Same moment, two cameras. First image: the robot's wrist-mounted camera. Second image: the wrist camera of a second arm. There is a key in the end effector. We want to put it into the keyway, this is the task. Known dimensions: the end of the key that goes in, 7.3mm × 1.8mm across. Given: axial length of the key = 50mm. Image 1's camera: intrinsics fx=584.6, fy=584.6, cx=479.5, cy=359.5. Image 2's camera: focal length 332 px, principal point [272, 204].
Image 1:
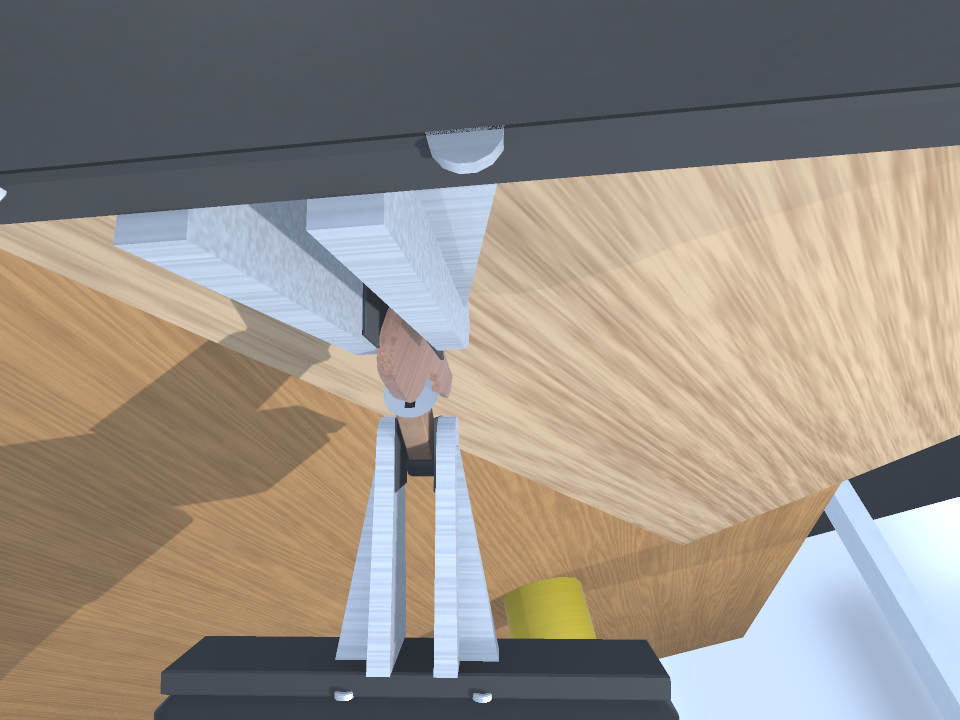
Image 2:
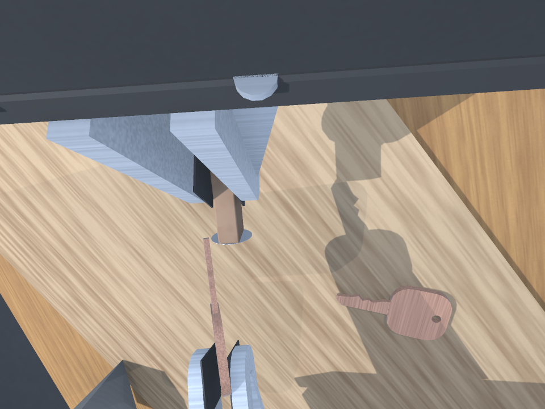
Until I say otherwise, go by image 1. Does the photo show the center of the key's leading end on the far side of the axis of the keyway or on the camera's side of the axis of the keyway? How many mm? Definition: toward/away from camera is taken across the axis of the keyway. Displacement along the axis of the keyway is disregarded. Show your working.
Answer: Image 1: leading end at [445, 393], keyway at [410, 393]
Image 2: leading end at [206, 238], keyway at [231, 236]
Let g be the gap along the axis, d the offset away from image 1's camera, and s the offset to the right in image 1
s ≈ 8.3 mm
In image 1 it looks -1.9 mm out along the axis: 0.53 g + 0.85 d - 0.05 s = -1.9
In image 2 it looks -0.2 mm out along the axis: 0.93 g - 0.34 d - 0.15 s = -0.2
Solving: g = 0.4 mm, d = -2.0 mm
Answer: Camera's side, 2.0 mm

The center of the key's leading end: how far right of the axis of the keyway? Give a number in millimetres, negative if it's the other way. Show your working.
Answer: Leading end at [445, 393], keyway at [410, 393]
Gap along the axis ≈ 0.4 mm
Pushed straight in, it lands at [445, 394]
Its miss has a component of 34.3 px right
Scale that way ≈ 4.14 px/mm
Offset = 34.3 / 4.14 = 8.3 mm
Answer: 8.3

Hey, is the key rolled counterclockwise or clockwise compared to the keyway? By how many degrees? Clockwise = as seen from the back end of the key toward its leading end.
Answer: Clockwise, 17 degrees

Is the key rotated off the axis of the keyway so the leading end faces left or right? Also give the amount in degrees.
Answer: Right, 6 degrees

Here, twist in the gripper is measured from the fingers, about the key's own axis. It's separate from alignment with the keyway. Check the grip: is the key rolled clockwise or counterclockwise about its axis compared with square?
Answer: Clockwise

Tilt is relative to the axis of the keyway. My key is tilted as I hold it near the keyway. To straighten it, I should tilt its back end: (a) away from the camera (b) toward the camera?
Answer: a

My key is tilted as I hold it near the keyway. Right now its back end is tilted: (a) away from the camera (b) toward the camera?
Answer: b
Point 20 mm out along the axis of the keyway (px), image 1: [399, 345]
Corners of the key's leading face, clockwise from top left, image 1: [443, 388], [450, 390], [448, 398], [440, 396]
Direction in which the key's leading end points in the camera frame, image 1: [0.08, 0.39, 0.92]
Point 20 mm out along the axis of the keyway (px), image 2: [237, 290]
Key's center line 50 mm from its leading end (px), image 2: [224, 382]
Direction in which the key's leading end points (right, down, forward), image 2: [-0.11, -0.99, -0.09]
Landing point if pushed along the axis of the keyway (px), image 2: [205, 237]

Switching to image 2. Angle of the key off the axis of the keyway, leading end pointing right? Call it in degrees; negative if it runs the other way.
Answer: 0
